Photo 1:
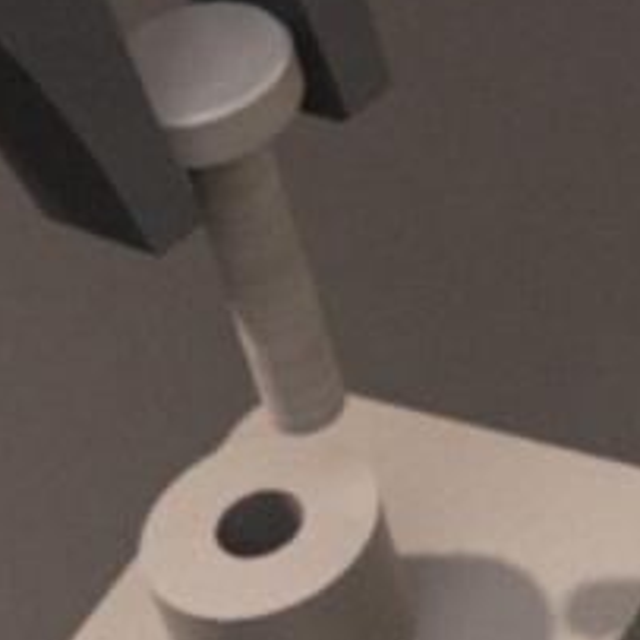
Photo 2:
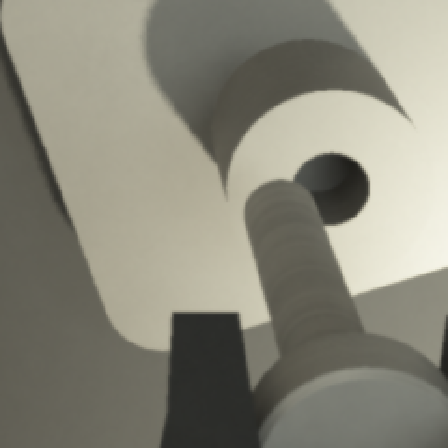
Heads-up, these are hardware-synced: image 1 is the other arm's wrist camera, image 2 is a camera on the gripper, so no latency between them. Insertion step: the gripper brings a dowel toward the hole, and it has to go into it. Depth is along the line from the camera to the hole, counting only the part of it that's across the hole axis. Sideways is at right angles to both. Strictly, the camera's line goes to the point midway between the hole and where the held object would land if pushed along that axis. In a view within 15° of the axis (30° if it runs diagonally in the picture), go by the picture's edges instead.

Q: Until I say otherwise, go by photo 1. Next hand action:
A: Move the dowel 6.8 mm to the left and 0.9 mm toward the viewer. Then guide it straight in.
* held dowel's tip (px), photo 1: (307, 406)
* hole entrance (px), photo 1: (259, 523)
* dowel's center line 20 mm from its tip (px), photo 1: (253, 238)
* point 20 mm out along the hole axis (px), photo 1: (204, 362)
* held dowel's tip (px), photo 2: (279, 213)
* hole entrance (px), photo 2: (330, 189)
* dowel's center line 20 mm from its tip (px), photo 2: (315, 323)
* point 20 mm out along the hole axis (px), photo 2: (371, 285)
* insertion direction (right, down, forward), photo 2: [0.01, -0.20, 0.98]
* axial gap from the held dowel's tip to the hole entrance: 10.3 mm
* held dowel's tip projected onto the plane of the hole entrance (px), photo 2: (265, 169)
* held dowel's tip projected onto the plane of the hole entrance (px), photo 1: (333, 488)

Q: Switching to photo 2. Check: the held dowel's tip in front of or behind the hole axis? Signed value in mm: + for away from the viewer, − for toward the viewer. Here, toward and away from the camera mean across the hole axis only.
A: -4.3

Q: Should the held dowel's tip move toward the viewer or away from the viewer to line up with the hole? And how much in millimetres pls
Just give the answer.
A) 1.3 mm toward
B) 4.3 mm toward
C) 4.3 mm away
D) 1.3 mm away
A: C
